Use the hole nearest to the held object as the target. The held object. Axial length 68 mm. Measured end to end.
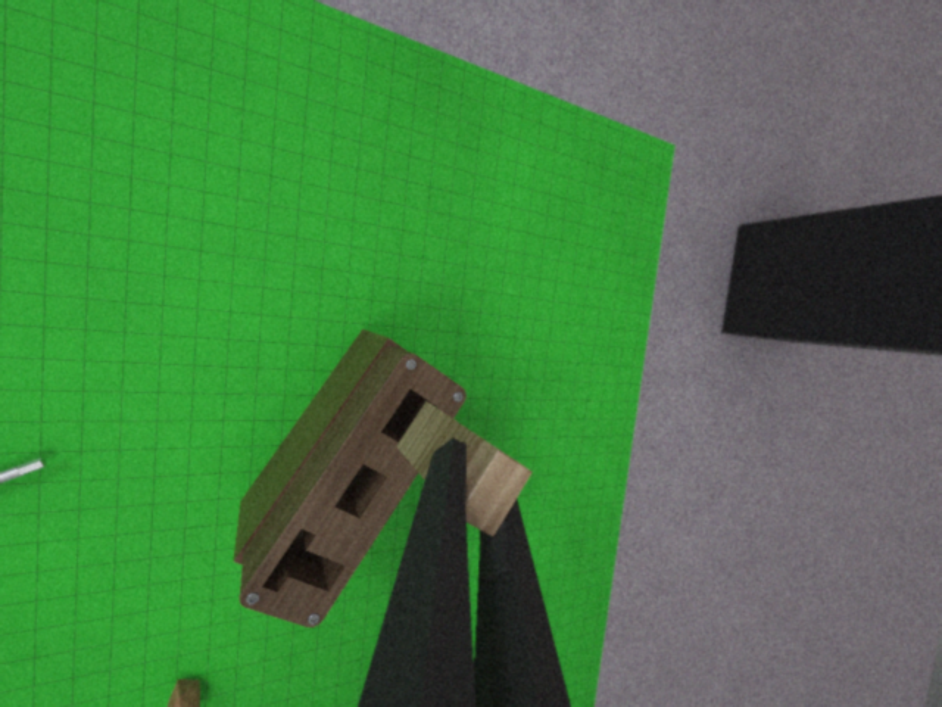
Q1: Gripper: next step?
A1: It's lined up and straight, so slide it straight in.
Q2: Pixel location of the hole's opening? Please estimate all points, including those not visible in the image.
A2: x=409, y=418
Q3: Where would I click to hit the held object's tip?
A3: x=424, y=431
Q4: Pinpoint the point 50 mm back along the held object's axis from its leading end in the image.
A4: x=472, y=473
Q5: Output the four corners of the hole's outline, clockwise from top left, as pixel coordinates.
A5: x=410, y=388, x=437, y=406, x=409, y=448, x=380, y=432
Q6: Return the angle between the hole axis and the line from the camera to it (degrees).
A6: 23.3°
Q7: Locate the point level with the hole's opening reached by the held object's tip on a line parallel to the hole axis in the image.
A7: x=409, y=418
